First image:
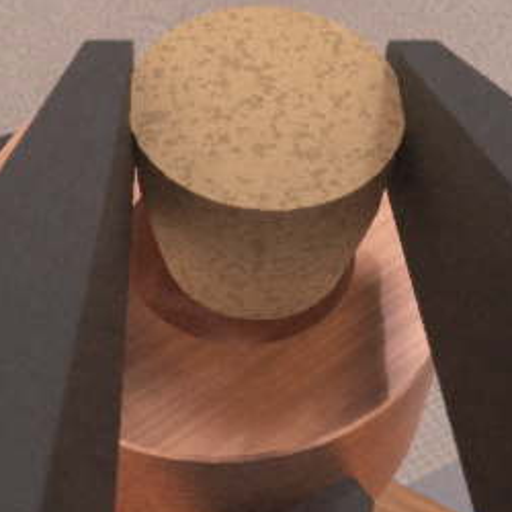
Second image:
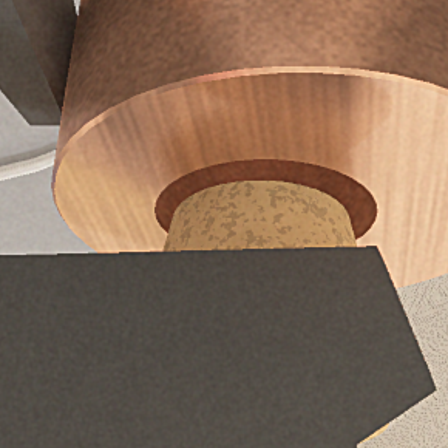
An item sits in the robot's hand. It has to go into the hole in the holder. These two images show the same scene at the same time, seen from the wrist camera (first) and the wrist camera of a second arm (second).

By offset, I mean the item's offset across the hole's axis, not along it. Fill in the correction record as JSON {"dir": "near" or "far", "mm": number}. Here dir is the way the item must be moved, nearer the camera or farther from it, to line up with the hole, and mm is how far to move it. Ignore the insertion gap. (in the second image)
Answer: {"dir": "near", "mm": 1.9}
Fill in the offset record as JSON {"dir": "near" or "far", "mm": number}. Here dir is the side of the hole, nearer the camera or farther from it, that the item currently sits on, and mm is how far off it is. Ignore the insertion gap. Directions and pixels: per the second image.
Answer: {"dir": "far", "mm": 1.9}
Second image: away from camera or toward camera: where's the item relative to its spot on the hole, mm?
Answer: away from camera, 1.9 mm
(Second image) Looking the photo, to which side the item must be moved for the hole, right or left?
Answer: Right
